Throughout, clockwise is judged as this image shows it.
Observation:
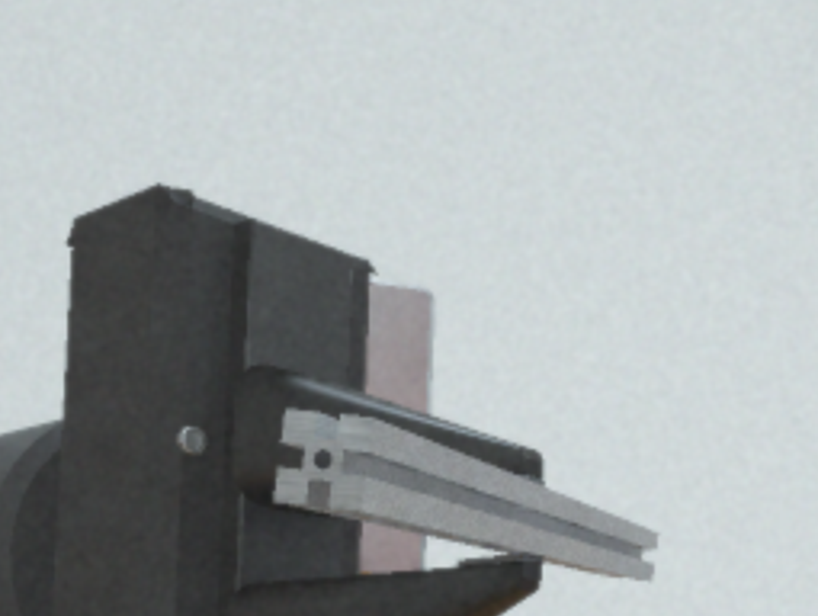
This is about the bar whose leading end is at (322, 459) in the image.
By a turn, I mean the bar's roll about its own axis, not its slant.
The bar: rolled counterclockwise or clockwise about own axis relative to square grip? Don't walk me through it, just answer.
Clockwise

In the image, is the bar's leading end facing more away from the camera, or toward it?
Toward
